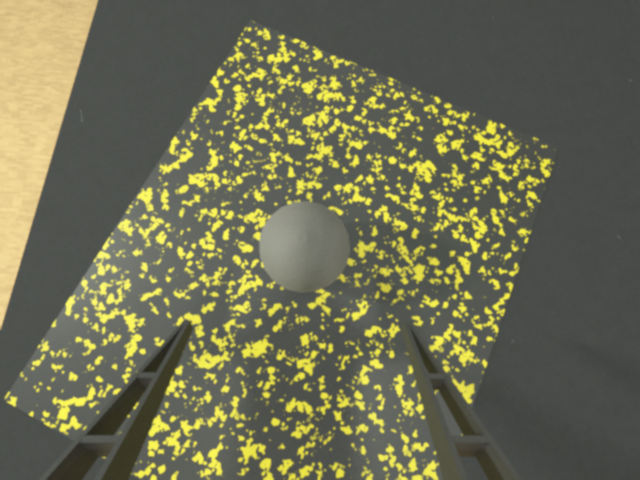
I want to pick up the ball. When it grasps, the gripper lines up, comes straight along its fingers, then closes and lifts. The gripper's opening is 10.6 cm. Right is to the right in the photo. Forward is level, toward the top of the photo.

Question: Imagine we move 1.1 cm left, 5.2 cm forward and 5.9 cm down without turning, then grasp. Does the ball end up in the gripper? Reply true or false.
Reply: true

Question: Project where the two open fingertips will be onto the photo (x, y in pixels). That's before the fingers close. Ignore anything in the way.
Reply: (220, 243) and (359, 244)

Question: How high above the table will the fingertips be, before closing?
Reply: 1.0 cm

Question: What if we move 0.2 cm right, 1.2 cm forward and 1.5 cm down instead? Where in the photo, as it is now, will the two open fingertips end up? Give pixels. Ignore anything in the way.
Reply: (210, 299) and (396, 300)

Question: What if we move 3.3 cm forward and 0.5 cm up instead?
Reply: (193, 258) and (401, 259)
